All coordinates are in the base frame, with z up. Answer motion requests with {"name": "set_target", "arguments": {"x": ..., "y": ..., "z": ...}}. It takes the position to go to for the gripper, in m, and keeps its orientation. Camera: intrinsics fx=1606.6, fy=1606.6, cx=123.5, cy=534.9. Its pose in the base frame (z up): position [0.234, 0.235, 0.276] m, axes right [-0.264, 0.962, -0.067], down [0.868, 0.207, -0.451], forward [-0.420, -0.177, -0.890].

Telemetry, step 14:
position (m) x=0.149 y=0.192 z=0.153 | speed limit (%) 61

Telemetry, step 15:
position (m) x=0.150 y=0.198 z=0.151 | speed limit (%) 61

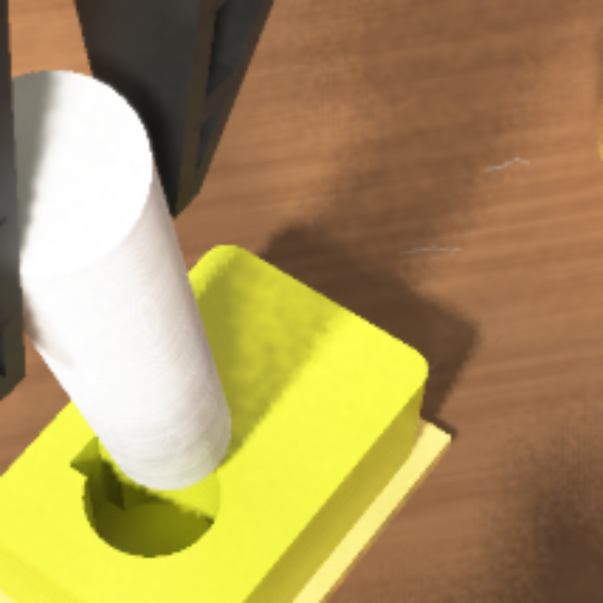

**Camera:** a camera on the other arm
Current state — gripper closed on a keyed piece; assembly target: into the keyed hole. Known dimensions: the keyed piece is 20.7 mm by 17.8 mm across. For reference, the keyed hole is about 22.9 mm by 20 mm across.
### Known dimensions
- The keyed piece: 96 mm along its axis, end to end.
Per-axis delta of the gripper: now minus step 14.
x=0.001 y=0.006 z=-0.002
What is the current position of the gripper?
x=0.150 y=0.198 z=0.151
